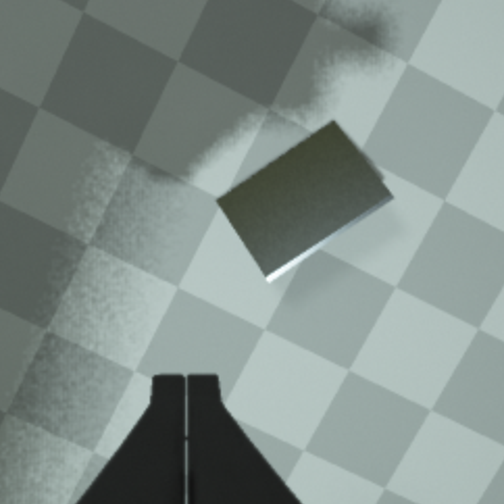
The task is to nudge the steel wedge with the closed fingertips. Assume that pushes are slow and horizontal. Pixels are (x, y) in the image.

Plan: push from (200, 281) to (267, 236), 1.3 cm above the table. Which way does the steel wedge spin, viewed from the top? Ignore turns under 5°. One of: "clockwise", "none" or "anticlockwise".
none

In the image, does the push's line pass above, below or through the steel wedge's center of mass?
Through it

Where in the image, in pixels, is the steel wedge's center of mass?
(306, 207)

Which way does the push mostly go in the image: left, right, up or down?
right
